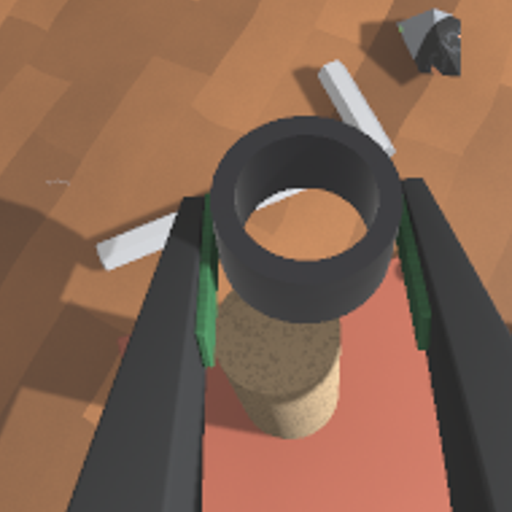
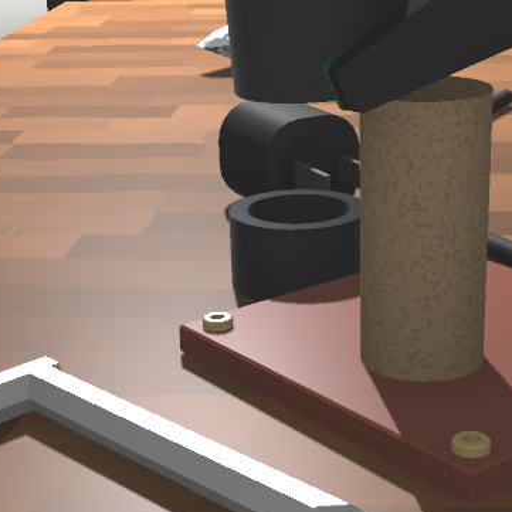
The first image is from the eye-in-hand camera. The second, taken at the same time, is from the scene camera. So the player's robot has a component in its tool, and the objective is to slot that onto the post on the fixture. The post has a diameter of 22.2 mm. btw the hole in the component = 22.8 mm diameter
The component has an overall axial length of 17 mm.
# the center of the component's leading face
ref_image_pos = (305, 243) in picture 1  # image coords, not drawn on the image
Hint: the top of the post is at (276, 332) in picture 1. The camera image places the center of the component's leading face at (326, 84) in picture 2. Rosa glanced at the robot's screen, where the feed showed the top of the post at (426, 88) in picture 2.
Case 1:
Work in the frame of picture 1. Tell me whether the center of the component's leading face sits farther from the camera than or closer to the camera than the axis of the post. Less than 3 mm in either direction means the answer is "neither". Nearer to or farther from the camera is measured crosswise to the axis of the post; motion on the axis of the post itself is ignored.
Farther
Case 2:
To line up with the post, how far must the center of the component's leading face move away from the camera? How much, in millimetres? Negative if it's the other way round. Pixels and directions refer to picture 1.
-15
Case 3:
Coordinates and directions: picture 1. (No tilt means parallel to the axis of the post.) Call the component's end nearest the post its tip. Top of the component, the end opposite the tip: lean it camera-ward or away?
Camera-ward
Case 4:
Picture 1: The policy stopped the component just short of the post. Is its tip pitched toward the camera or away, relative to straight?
Its tip is pitched toward the camera.
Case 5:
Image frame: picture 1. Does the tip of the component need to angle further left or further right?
Further right
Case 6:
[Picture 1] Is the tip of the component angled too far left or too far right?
Too far left
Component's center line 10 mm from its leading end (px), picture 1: (306, 216)
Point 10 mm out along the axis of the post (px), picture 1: (272, 314)
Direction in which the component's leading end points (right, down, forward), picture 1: [0.06, 0.53, 0.84]
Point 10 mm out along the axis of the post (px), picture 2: (427, 27)
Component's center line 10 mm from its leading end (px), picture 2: (321, 23)
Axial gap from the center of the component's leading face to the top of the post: 1 mm
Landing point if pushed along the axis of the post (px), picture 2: (326, 91)
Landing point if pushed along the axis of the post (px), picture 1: (305, 246)
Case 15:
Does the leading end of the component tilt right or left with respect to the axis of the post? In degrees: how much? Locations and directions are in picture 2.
4° right
